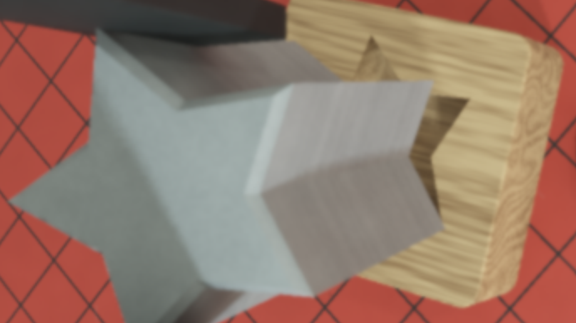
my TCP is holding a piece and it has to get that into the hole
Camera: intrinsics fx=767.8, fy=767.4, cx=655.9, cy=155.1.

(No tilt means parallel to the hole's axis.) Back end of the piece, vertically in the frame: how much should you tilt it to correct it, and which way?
7°, up

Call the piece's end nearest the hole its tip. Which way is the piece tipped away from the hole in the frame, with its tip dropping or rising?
rising

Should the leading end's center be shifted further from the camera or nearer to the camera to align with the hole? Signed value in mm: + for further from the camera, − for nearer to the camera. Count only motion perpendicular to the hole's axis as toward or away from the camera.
8

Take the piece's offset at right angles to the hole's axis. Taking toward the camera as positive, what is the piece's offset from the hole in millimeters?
8 mm

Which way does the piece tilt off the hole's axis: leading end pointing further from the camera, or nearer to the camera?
Further

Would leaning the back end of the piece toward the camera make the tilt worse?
Yes

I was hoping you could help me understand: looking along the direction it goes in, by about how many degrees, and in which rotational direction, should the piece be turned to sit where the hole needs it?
15° clockwise

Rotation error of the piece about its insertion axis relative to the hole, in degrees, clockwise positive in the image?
-15

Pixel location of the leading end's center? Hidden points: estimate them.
(346, 158)

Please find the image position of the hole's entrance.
(378, 143)

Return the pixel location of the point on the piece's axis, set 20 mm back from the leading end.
(282, 171)

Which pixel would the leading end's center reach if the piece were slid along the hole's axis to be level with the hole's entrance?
(411, 159)

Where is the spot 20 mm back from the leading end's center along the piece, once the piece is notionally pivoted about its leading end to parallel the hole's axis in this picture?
(265, 156)
